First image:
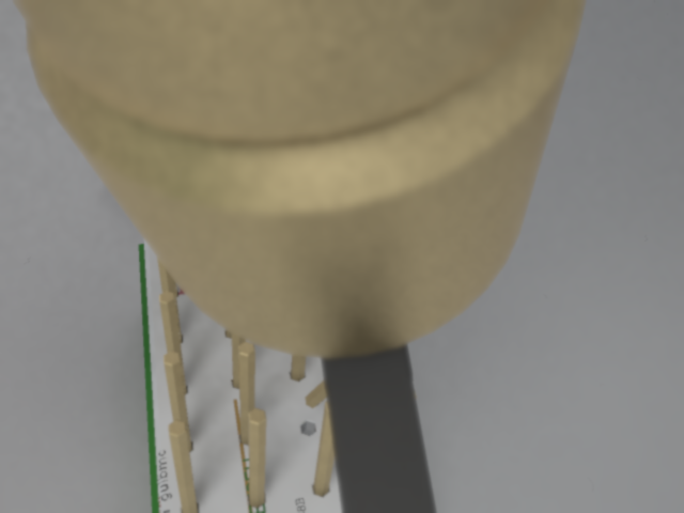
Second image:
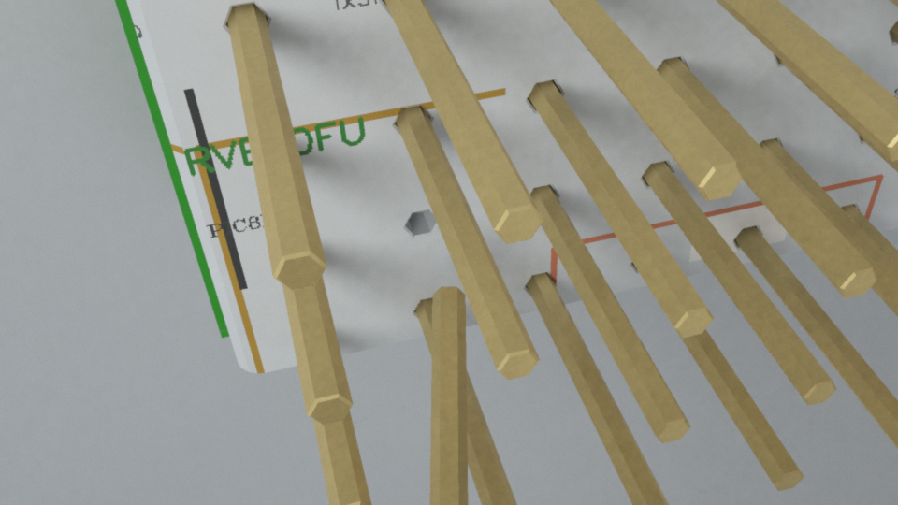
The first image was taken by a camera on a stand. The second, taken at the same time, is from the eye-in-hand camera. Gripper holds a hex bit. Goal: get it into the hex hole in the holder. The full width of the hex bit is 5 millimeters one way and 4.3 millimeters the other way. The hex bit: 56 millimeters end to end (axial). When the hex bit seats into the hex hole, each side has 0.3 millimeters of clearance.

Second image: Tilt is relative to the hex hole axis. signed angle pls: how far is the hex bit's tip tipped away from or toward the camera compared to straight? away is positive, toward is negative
-10°
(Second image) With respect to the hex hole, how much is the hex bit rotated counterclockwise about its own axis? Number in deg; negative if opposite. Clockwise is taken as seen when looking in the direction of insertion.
-1
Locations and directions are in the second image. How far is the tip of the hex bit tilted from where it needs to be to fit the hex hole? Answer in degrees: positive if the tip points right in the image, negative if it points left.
+18°
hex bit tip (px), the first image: (311, 401)
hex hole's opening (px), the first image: (308, 427)
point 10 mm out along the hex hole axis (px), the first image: (310, 412)
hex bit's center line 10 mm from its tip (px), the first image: (322, 391)
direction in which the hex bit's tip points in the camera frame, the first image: [-0.36, 0.45, 0.81]
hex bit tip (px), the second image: (449, 293)
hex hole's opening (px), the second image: (422, 224)
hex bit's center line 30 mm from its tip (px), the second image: (449, 486)
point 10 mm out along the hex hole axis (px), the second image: (437, 263)
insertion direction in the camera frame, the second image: [-0.26, -0.64, 0.73]
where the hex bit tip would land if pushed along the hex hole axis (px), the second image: (422, 224)
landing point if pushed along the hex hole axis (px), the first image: (308, 427)
